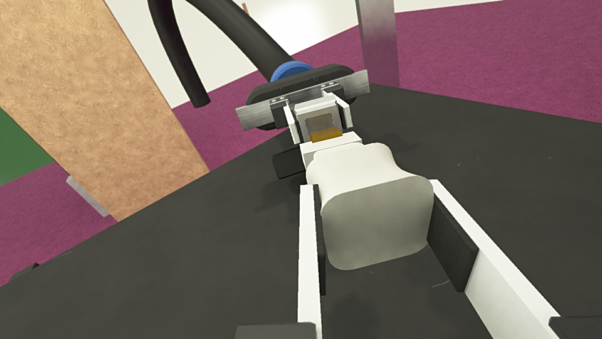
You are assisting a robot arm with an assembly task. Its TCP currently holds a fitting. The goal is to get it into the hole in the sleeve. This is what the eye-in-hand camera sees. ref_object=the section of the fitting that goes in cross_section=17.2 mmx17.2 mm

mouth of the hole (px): [320, 128]
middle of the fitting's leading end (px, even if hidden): [325, 142]
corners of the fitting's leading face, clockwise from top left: [309, 133], [336, 126], [340, 152], [314, 158]
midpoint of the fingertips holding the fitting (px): [366, 199]
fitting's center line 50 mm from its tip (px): [352, 184]
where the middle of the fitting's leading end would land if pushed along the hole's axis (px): [323, 131]
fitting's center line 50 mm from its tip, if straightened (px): [334, 189]

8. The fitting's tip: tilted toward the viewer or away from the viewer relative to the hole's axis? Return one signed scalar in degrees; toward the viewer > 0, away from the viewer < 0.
-1

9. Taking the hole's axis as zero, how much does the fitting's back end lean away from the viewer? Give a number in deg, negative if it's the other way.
-1

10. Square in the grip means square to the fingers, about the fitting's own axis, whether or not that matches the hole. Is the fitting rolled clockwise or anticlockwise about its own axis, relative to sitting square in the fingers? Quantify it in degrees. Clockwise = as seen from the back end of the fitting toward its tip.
anticlockwise, 8°

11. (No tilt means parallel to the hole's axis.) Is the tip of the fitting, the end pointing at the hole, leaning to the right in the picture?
No

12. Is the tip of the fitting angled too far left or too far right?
Too far left

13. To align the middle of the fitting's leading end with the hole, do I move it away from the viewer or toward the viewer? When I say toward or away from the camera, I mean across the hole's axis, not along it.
toward

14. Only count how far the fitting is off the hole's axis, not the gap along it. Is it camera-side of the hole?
No.

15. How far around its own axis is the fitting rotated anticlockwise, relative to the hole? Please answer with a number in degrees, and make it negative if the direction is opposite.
-4

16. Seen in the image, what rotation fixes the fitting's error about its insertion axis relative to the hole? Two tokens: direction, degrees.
anticlockwise 4
